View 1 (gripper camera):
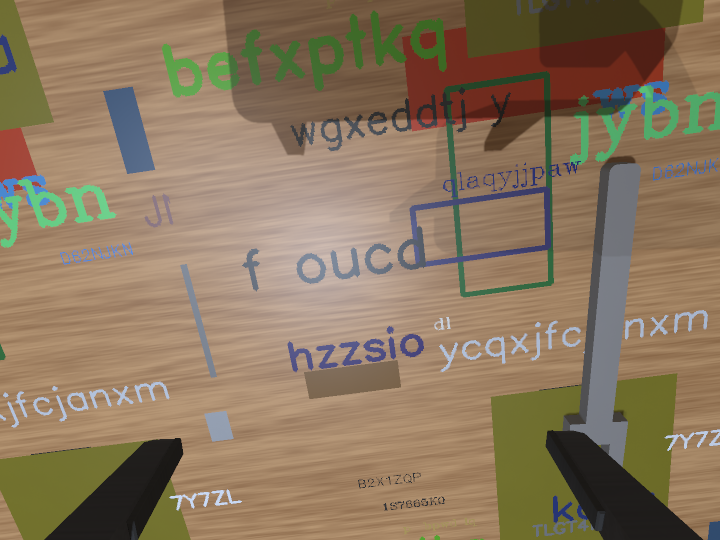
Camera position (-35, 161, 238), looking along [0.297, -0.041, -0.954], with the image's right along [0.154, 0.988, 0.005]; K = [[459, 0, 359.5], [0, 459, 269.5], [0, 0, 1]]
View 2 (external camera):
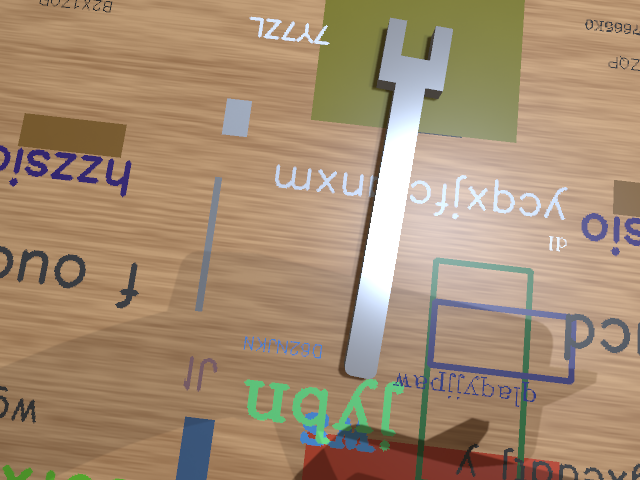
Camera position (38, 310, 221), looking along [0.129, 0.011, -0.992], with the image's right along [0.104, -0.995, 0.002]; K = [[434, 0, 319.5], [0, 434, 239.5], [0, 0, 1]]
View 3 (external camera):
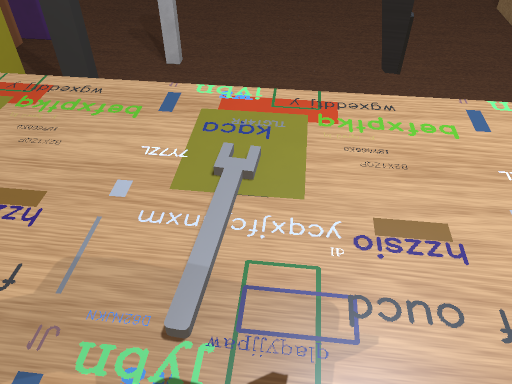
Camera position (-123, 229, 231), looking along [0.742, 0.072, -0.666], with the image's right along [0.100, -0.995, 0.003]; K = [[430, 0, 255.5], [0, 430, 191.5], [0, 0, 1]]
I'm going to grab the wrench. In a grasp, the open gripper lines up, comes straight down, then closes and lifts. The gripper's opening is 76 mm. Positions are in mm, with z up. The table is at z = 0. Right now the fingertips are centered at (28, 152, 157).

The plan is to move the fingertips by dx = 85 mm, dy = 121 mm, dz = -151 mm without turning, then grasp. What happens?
It's held firmly, and lifts cleanly.
